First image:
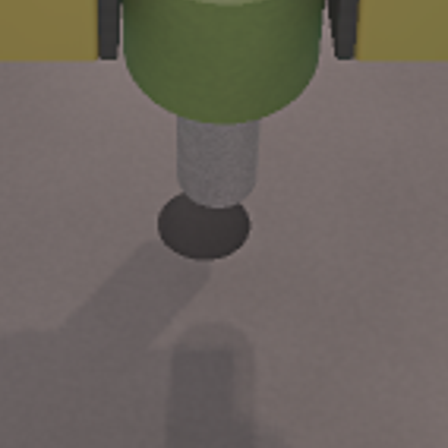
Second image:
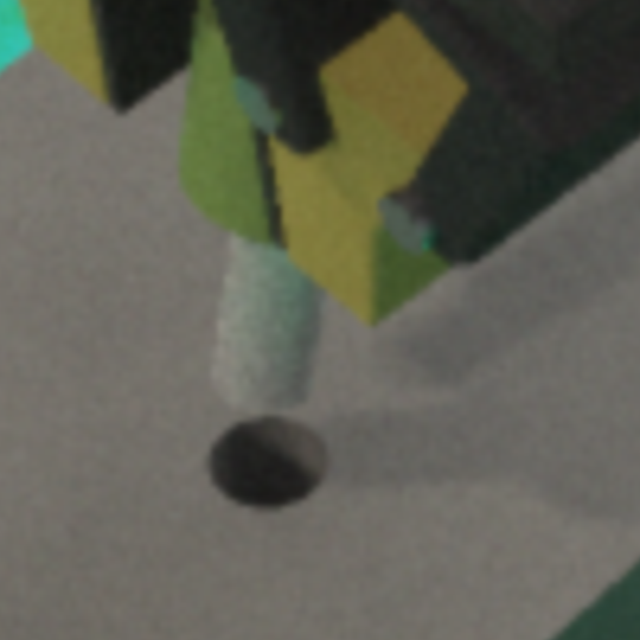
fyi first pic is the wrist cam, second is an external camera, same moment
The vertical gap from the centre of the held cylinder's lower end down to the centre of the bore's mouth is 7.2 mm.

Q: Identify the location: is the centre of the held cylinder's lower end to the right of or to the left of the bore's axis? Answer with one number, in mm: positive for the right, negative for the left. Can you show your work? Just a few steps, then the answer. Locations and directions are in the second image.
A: Tip at (262, 383), bore at (268, 462)
Gap along the axis ≈ 7.2 mm
Pushed straight in, it lands at (264, 450)
Its miss has a component of 4.2 px to the left
Scale that way ≈ 13.4 px/mm
Offset = 4.2 / 13.4 = 0.3 mm
So: -0.3

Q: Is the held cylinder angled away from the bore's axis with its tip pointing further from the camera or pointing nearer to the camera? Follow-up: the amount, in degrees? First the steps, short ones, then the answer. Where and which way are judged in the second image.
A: If it were straight, the held cylinder would be seen about 43° from end-on
It's seen about 49° from end-on
Its tail end leans 49 - 43 = 6° further from the camera, so its tip points nearer to the camera
So: 6 degrees nearer

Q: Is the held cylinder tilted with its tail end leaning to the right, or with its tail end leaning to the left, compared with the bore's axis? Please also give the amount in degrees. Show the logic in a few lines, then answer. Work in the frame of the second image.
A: Tip at (262, 383)
10 mm back along its center line: (277, 279)
If it were straight, that would be at (259, 288)
The difference has a component of 17.7 px to the right
At about 13.65 px/mm, that's 17.7 / 13.65 = 1.3 mm
Its tail end leans asin(1.3 / 10) = 7° that way, so its tip points to the left
So: 7 degrees right

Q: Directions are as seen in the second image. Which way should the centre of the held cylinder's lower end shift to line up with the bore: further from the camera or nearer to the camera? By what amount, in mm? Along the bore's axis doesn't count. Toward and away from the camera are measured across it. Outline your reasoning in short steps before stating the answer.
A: The second image: tip at (262, 383), bore at (268, 462)
The first image: tip at (217, 176), bore at (203, 224)
Let g be the gap along the axis, d the offset away from the second image's camera, and s the offset to the right in the second image
s ≈ -0.3 mm
In the second image it looks 5.7 mm out along the axis: 0.67 g + 0.74 d = 5.7
In the first image it looks 4.4 mm out along the axis: 0.66 g - 0.44 d - 0.6 s = 4.4
Solving: g = 7.2 mm, d = 1.2 mm
So: 1.2 mm nearer
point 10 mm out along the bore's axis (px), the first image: (205, 151)
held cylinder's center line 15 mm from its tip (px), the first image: (220, 79)
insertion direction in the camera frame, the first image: [0.00, 0.80, 0.61]
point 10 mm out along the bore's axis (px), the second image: (266, 368)
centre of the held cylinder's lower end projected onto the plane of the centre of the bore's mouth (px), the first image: (215, 228)

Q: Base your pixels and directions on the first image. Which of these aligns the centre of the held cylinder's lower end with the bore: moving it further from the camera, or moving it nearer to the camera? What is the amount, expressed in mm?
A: 0.5 mm further
